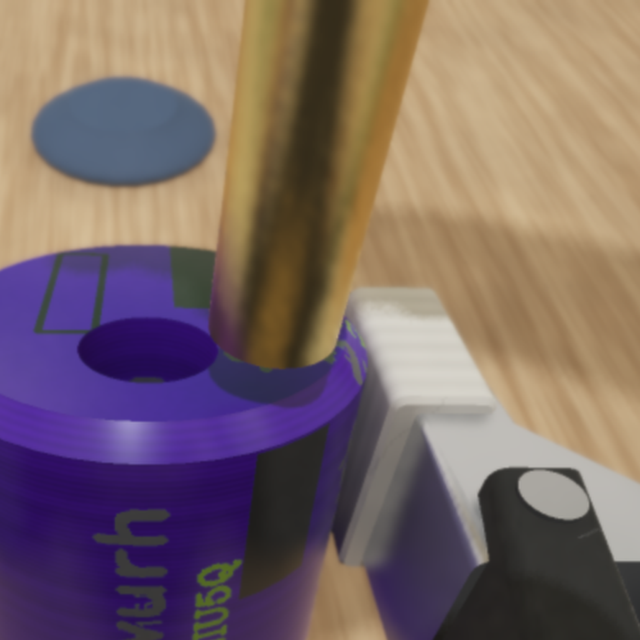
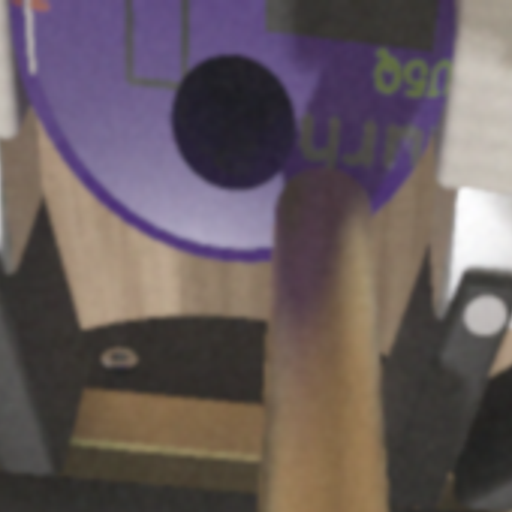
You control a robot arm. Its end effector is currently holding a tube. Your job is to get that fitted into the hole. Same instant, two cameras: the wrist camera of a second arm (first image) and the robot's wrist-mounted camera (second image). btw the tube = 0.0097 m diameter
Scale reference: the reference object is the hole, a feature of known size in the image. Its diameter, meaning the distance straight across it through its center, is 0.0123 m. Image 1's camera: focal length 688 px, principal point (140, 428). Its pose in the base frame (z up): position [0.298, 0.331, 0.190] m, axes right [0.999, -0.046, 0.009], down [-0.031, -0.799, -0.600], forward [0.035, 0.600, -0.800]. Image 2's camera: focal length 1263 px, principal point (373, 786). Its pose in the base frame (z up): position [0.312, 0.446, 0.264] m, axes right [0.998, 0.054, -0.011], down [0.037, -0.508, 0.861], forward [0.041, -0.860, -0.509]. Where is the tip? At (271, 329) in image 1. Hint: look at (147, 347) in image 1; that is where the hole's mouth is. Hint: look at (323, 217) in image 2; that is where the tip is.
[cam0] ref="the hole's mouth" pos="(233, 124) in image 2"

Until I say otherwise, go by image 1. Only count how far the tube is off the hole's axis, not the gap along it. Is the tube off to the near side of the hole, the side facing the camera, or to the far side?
near
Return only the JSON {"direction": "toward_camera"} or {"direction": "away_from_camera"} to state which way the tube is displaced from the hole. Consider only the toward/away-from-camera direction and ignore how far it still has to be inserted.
{"direction": "toward_camera"}
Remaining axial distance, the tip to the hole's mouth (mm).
5 mm
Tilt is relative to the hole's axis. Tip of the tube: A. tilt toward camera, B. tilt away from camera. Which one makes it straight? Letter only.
A
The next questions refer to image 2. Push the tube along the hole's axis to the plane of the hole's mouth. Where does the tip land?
(323, 202)
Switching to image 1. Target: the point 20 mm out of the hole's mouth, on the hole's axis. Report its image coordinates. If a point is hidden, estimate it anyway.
(151, 96)
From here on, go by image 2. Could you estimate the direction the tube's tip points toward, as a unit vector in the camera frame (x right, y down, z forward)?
[-0.03, -0.76, 0.65]
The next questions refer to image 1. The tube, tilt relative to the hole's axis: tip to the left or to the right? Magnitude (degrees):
Left, 2.1 degrees
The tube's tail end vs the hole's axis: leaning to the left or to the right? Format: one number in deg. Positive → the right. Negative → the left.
2.1
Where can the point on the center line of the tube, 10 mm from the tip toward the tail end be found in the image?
(295, 203)
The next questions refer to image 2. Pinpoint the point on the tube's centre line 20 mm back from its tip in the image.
(323, 324)
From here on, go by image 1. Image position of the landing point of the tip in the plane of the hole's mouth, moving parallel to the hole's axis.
(264, 385)
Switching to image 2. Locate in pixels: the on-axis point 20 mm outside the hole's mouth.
(219, 185)
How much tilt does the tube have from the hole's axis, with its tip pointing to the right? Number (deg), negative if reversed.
-0.2
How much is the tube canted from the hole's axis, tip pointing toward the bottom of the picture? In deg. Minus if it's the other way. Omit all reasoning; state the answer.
-8.8
